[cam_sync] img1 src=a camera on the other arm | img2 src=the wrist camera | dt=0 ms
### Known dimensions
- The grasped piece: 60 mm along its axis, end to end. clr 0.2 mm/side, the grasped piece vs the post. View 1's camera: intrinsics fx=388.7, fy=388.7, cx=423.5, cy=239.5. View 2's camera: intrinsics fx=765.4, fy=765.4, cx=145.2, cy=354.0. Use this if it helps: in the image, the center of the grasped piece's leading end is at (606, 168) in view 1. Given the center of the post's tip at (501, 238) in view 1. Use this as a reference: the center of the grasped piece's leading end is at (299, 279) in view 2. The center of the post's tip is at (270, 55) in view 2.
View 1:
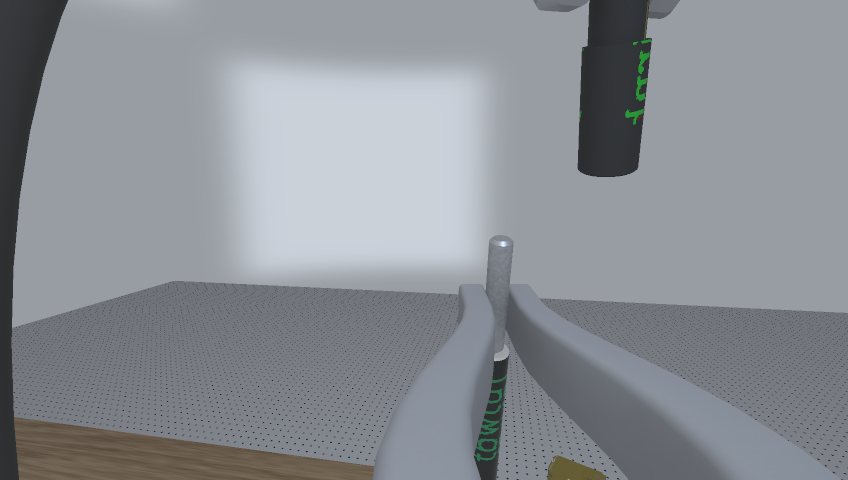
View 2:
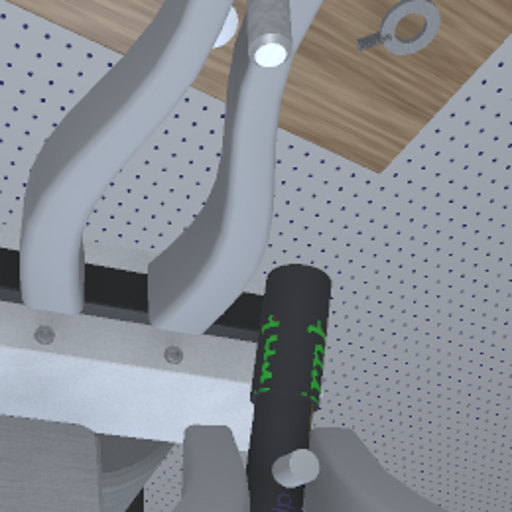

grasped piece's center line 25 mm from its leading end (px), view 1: (616, 26)
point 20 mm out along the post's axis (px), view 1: (507, 165)
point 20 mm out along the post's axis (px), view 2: (275, 161)
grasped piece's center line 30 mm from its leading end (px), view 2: (278, 448)
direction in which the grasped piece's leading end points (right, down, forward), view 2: [0.18, -0.91, 0.38]
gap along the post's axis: 24.0 mm
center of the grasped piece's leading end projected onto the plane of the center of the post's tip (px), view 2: (292, 165)
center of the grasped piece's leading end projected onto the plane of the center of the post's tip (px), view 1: (587, 276)
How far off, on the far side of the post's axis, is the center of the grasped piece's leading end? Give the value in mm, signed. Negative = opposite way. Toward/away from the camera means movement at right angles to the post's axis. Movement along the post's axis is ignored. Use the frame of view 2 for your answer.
26.8
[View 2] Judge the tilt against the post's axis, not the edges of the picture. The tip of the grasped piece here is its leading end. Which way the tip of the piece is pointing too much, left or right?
It points too much to the right.
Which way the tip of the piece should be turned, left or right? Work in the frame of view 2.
It should be turned to the left.
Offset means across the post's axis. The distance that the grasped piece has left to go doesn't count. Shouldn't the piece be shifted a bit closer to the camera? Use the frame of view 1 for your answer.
No
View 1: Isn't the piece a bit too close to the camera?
Yes
